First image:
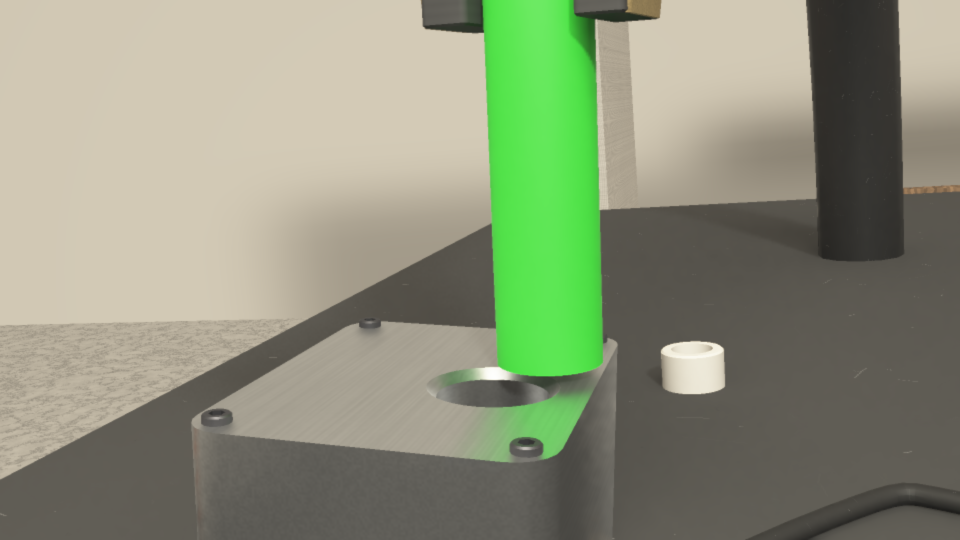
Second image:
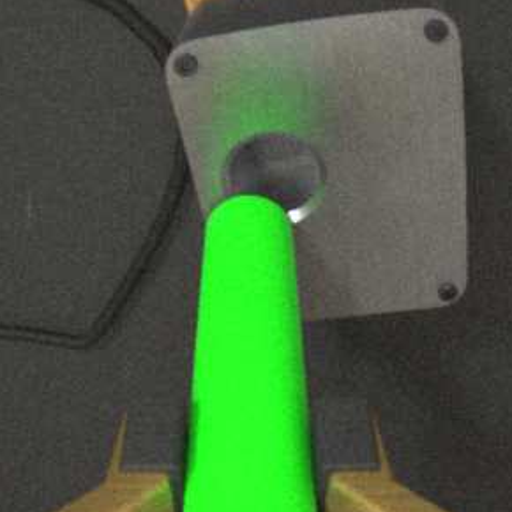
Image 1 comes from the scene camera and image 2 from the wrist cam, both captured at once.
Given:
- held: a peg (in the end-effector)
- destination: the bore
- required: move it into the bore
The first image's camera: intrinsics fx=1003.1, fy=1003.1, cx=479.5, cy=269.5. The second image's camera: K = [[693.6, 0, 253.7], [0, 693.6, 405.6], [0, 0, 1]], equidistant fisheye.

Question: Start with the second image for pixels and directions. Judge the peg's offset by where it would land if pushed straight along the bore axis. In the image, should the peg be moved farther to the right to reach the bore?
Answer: Yes
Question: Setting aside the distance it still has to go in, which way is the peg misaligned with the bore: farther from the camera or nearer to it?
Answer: Farther
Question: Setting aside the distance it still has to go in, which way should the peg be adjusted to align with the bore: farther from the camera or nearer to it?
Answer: Nearer
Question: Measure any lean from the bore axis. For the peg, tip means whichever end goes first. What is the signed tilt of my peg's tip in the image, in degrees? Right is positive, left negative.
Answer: -3°
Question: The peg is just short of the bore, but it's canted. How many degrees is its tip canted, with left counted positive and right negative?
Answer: +3°
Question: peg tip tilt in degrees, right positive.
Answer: -3
